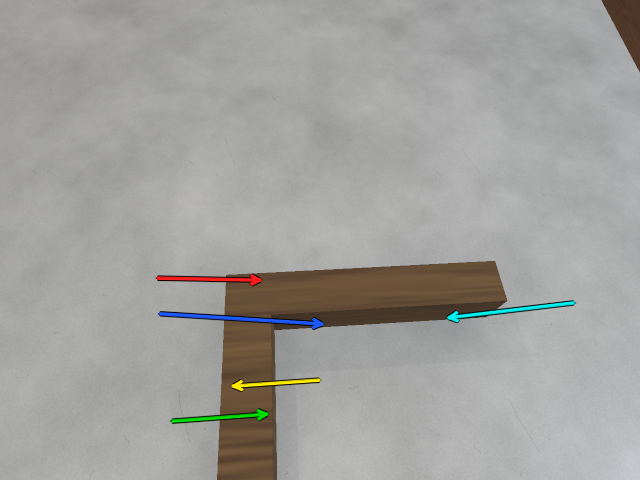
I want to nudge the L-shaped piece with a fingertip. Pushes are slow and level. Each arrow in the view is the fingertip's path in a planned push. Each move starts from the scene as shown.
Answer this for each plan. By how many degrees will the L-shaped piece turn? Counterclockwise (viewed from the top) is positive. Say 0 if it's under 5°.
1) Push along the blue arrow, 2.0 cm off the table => 0
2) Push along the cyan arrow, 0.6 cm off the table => 0
